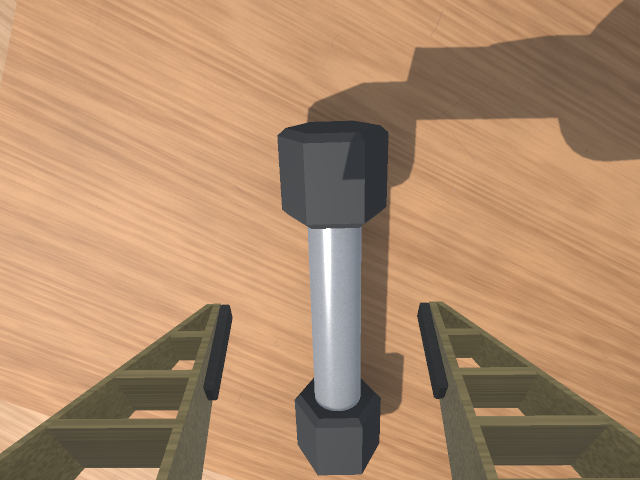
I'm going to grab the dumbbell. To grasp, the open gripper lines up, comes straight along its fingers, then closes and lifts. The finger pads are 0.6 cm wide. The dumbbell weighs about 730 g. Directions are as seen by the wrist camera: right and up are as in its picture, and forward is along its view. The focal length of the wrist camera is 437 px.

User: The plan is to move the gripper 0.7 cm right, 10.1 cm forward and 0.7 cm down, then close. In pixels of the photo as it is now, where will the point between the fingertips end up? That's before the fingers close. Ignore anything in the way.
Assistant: [337, 290]

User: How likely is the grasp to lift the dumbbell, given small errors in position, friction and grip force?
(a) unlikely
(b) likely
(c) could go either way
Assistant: b
